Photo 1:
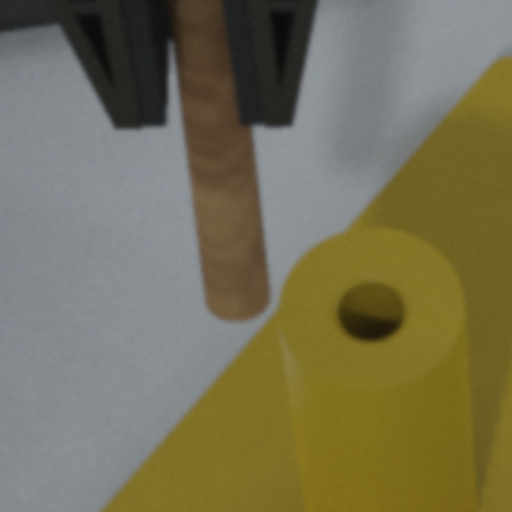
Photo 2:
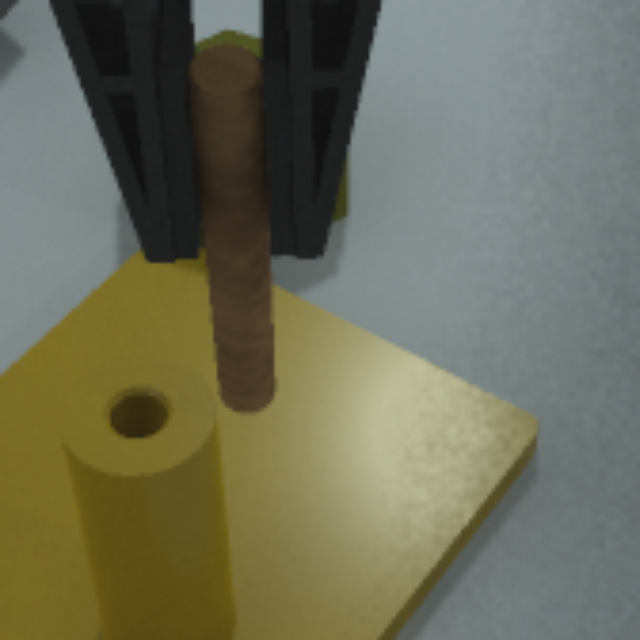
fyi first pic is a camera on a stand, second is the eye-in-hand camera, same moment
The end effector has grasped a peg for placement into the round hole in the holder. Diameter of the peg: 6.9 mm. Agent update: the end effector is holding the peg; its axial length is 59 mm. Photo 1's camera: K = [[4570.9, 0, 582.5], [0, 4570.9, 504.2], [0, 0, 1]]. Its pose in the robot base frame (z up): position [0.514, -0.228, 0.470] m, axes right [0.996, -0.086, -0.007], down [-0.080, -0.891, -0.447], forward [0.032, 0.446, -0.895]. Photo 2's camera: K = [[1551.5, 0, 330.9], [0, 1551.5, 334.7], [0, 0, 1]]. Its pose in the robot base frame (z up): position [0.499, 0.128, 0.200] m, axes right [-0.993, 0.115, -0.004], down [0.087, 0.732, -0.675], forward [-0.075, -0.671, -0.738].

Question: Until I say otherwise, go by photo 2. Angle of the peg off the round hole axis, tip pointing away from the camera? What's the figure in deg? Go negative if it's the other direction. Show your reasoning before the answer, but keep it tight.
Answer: If it were straight, the peg would be seen about 41° from end-on
It's seen about 29° from end-on
Its top leans 41 - 29 = 12° closer to the camera, so its tip points farther from the camera
Answer: 12
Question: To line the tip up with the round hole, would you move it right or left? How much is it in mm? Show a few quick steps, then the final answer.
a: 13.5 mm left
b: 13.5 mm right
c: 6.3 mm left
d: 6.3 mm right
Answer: Tip at (247, 390), round hole at (137, 412)
Gap along the axis ≈ 2.9 mm
Pushed straight in, it lands at (248, 406)
Its miss has a component of 110.7 px right
Scale that way ≈ 8.17 px/mm
Offset = 110.7 / 8.17 = 13.5 mm
Answer: a
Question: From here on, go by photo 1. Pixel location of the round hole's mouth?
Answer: (371, 308)
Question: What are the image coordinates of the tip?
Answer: (238, 300)
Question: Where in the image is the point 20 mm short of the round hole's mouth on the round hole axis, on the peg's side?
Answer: (361, 211)
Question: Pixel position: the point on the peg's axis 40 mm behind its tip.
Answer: (206, 30)
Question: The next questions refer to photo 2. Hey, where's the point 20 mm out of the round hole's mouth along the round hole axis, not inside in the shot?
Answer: (120, 299)
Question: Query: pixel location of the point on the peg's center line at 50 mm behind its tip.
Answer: (229, 133)
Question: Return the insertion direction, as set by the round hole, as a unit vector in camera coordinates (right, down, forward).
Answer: [0.00, 0.68, 0.74]
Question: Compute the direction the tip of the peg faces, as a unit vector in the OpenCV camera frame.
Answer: [-0.01, 0.52, 0.86]
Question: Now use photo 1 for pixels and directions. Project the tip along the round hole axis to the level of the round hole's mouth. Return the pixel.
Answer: (240, 313)
